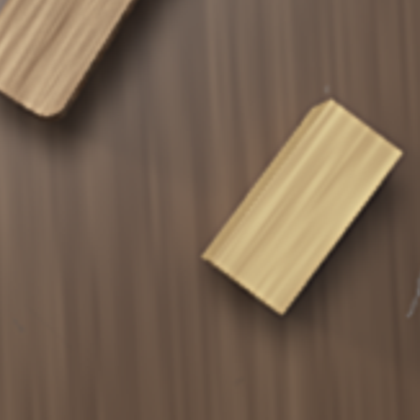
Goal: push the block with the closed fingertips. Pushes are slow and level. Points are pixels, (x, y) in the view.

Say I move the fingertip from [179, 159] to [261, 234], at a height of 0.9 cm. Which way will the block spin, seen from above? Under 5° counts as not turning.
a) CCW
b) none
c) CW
a
